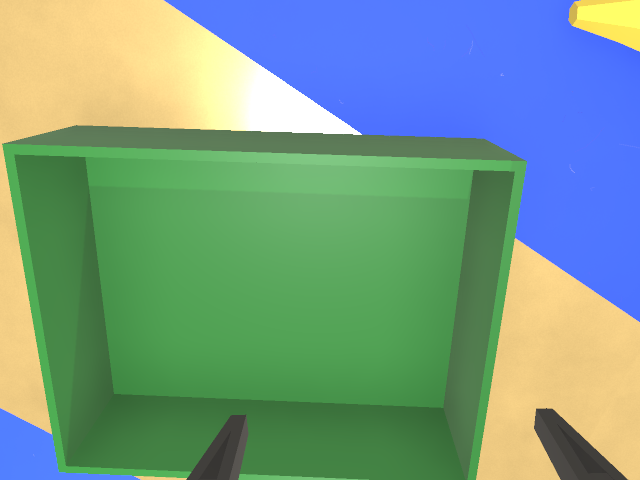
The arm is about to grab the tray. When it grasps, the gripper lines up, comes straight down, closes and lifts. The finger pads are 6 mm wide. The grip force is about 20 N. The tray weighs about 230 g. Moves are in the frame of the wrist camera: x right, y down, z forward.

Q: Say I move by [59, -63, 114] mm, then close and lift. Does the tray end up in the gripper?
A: Yes.

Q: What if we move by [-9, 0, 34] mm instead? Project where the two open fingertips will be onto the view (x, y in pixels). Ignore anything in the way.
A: [232, 386] and [459, 380]

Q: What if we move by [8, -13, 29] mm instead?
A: [286, 349] and [522, 342]
